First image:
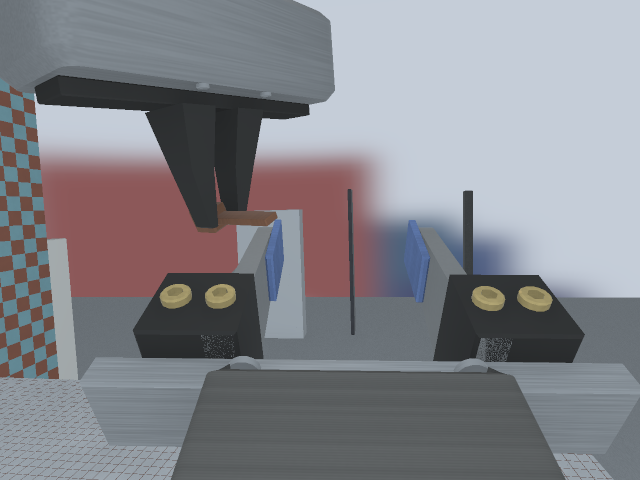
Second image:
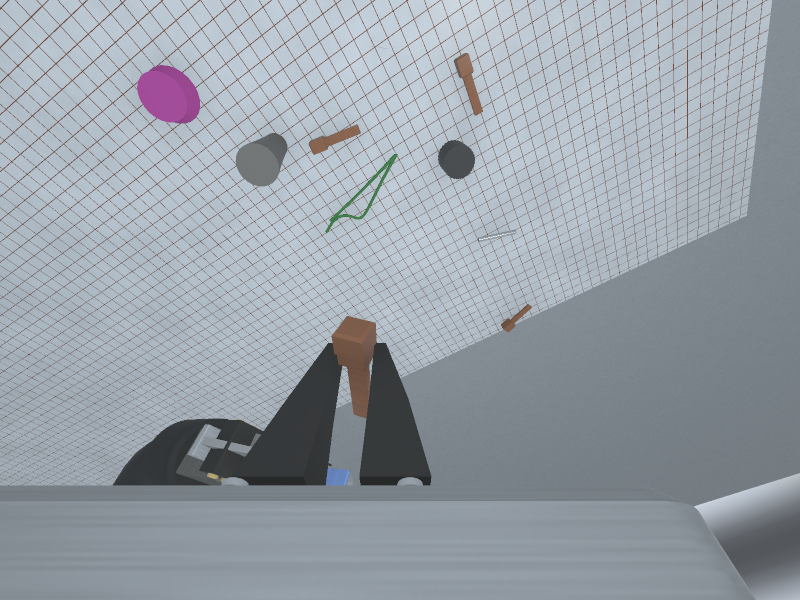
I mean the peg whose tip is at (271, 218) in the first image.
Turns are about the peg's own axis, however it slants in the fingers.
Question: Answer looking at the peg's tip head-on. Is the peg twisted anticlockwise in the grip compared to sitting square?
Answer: yes
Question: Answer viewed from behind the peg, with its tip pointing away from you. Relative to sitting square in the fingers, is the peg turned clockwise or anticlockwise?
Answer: clockwise
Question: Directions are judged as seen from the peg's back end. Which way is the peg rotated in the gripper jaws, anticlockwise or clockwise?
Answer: clockwise
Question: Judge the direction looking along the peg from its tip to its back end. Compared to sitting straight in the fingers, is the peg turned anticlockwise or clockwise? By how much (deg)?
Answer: anticlockwise, 20°
